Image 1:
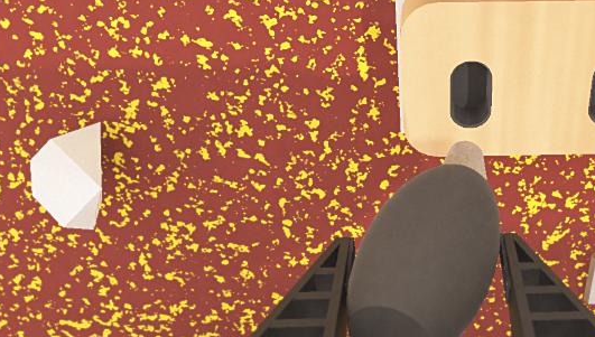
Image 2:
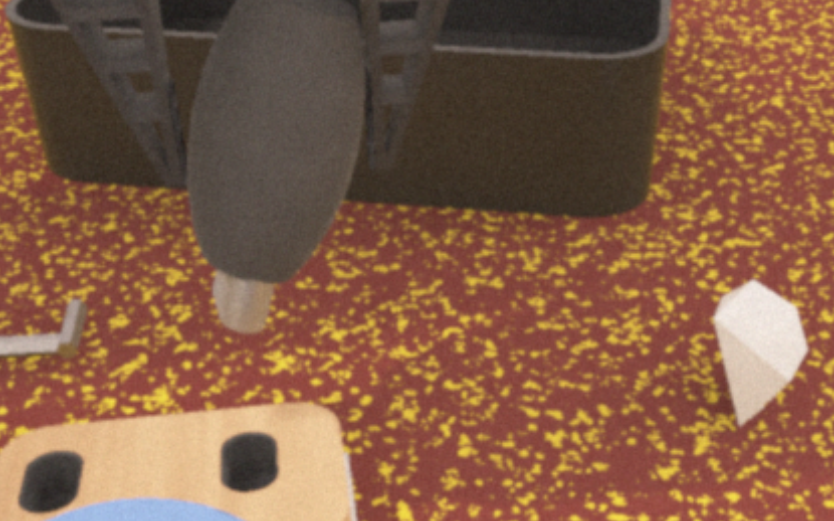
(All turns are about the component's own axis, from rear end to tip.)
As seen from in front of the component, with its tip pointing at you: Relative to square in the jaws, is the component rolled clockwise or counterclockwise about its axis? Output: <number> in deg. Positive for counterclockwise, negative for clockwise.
-8.7
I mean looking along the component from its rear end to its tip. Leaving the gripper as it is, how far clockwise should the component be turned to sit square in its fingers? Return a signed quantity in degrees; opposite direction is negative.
8.7
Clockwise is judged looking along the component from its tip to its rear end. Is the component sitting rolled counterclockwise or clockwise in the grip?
Clockwise
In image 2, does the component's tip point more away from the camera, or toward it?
Away
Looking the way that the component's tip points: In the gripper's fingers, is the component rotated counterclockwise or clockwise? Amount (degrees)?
Counterclockwise, 8.7°
